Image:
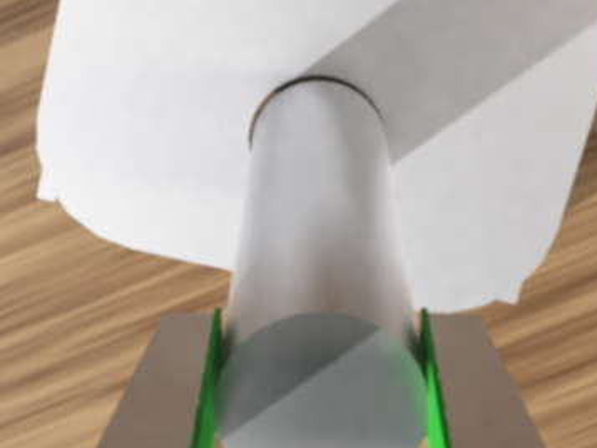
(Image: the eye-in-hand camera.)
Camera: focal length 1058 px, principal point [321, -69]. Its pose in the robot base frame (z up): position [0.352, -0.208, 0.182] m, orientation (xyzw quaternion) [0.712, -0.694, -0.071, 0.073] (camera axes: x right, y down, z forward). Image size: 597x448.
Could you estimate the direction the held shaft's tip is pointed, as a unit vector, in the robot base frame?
[0.00, 0.01, -1.00]
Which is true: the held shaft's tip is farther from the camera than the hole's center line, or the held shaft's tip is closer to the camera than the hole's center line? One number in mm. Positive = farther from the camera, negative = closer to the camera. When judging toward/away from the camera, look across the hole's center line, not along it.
0.0
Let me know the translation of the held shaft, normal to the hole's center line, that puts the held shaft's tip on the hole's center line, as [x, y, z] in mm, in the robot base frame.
[0.0, 0.3, 0.0]
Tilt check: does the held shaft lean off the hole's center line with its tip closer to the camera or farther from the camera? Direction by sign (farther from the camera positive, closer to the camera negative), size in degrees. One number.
0
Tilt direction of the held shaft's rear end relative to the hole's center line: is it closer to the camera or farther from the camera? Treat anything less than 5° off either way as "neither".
neither
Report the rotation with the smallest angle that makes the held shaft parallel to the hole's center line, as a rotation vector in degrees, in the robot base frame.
[0, 0, 0]
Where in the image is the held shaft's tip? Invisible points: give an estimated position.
[319, 144]
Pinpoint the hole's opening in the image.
[317, 140]
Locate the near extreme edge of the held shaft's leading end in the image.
[319, 81]
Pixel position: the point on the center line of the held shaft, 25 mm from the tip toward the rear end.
[319, 216]
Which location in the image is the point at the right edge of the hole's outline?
[385, 140]
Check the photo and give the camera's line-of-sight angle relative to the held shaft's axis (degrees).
23
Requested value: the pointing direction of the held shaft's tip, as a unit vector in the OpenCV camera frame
[-0.01, -0.20, 0.98]
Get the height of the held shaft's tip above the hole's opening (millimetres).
1.8
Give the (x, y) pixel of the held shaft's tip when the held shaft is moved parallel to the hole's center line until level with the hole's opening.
[319, 140]
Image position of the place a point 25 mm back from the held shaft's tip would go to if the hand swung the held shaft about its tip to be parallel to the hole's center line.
[318, 216]
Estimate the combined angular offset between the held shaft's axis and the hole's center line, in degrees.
0
